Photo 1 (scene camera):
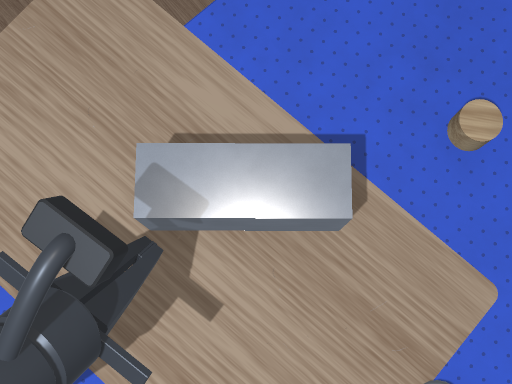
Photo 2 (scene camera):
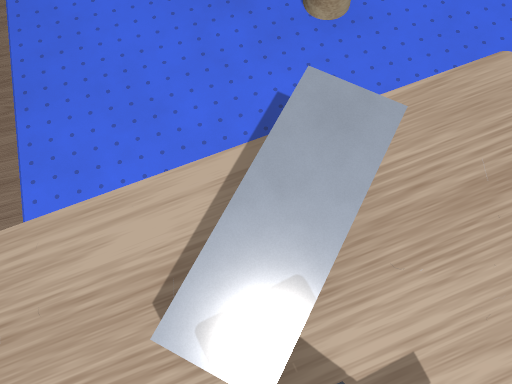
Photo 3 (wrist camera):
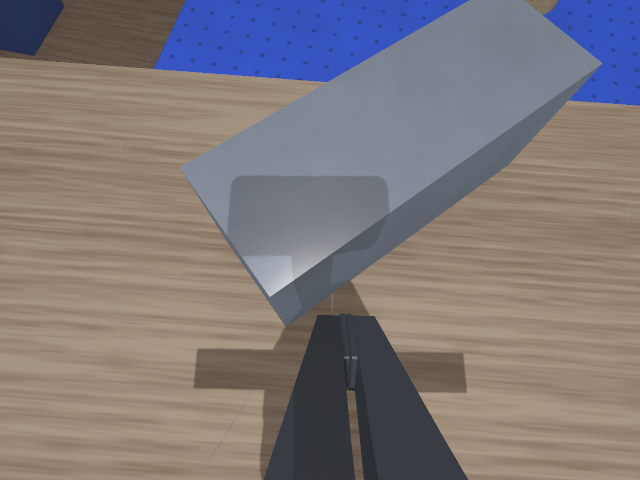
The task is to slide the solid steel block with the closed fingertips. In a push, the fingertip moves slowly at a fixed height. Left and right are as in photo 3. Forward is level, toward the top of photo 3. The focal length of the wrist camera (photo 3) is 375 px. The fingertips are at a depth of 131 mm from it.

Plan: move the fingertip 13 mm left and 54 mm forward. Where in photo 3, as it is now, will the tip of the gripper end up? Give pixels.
(309, 190)

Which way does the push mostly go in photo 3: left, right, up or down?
up

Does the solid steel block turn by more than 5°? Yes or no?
Yes

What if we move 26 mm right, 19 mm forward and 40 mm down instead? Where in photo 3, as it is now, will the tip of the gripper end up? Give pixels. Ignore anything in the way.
(391, 297)

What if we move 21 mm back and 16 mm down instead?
(342, 391)

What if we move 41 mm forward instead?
(343, 221)

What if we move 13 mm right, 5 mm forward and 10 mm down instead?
(377, 318)
